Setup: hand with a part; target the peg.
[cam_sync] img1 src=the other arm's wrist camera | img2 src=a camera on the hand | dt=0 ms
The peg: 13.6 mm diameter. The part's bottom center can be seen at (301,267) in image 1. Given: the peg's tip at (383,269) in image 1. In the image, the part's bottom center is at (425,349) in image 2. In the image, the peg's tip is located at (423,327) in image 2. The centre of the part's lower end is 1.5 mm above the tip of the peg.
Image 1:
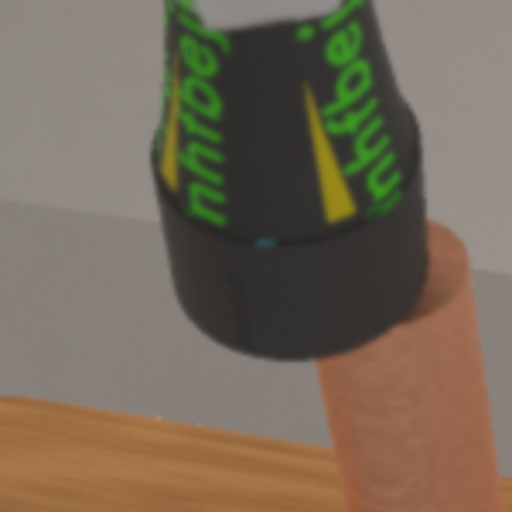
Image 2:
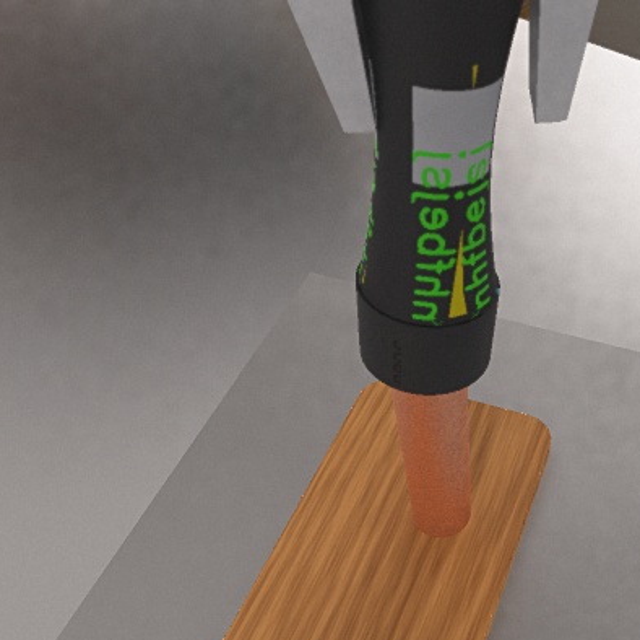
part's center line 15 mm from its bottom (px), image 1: (283,128)
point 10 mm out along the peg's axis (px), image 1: (366,171)
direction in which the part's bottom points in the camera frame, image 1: [0.00, 0.61, 0.79]
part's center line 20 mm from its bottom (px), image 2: (430,235)
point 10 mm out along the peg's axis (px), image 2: (418,278)
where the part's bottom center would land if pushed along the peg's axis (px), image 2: (426,356)
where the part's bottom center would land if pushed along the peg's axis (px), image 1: (304,281)
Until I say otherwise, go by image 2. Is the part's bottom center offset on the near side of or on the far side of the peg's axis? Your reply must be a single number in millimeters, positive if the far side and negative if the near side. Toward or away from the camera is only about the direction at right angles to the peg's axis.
-6.3
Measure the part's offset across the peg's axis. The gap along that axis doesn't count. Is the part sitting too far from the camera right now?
No
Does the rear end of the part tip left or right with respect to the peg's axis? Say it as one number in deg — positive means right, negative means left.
+6
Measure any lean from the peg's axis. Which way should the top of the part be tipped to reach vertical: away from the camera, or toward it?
toward
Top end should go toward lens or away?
toward
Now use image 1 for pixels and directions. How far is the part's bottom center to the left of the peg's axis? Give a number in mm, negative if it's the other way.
+6.3
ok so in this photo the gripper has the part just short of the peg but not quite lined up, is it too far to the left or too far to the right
too far to the left
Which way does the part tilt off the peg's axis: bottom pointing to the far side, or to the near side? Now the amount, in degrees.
6° to the far side
